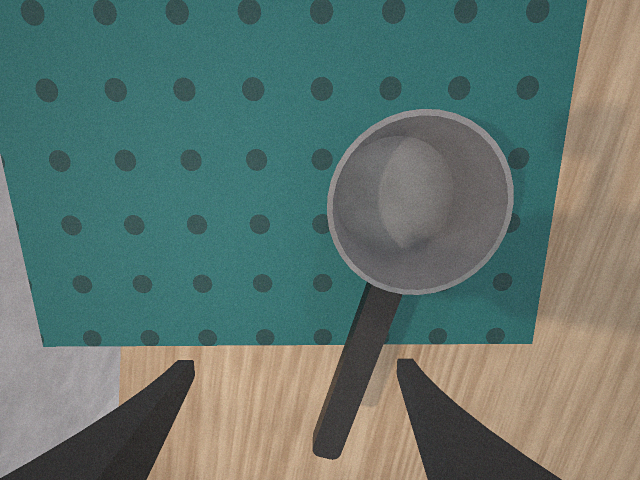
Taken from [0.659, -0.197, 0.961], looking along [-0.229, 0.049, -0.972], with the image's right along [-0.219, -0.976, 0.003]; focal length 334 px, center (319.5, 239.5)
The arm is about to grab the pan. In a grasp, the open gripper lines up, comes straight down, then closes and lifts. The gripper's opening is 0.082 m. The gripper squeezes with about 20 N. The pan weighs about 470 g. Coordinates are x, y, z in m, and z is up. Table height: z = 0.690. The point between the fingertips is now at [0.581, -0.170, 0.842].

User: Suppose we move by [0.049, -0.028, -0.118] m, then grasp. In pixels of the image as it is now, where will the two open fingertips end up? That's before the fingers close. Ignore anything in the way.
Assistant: [271, 199] and [386, 198]

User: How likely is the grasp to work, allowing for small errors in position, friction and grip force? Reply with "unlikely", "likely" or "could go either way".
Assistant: likely
